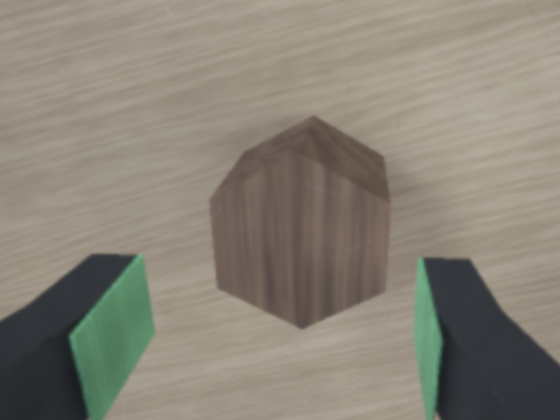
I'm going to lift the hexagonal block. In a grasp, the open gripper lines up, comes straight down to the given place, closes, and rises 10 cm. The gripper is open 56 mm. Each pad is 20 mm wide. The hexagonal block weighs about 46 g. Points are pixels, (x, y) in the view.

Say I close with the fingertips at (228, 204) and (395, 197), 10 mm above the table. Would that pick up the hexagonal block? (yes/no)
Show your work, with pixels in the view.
Way in: clear.
The fingers overlap it by 27 mm from their tips.
Width at the pads: 49 mm
Once gripped, the pads press on it head-on.
Weight: about 46 g
Center of mass: (308, 215), 1 mm horizontally from the middle of where it's gripped
The pads can hold that.
Answer: yes
